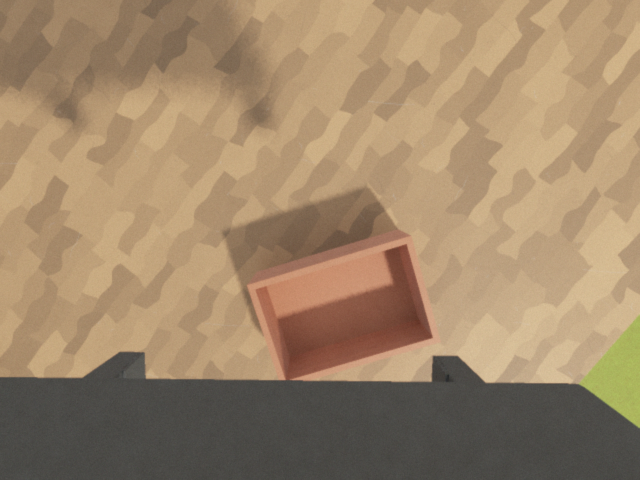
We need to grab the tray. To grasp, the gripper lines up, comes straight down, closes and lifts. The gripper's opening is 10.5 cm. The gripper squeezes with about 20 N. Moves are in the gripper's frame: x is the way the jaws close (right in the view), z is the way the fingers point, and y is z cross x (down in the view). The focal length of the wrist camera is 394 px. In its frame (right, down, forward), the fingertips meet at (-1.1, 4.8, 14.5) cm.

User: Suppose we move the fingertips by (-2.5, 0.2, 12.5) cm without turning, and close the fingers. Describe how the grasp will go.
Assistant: It's held firmly, and lifts cleanly.
